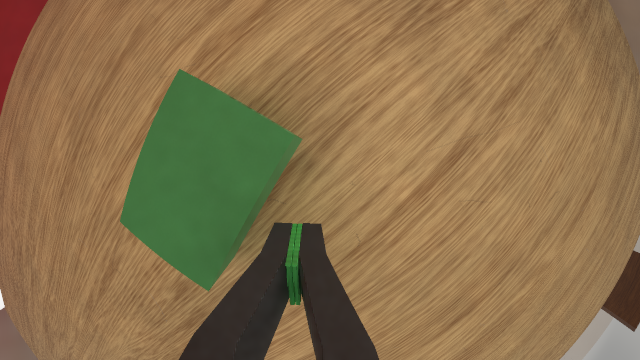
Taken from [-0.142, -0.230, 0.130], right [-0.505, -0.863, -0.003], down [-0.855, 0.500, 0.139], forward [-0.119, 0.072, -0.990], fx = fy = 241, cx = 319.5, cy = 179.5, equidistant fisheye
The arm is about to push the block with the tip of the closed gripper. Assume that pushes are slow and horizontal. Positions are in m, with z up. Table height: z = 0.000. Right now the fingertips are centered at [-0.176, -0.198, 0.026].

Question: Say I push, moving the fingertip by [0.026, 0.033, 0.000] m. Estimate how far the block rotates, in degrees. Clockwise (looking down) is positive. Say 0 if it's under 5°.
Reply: 24

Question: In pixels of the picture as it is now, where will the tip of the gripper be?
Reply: [214, 228]

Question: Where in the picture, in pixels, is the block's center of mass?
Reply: [206, 179]

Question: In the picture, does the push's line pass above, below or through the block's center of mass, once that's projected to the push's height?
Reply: Below it
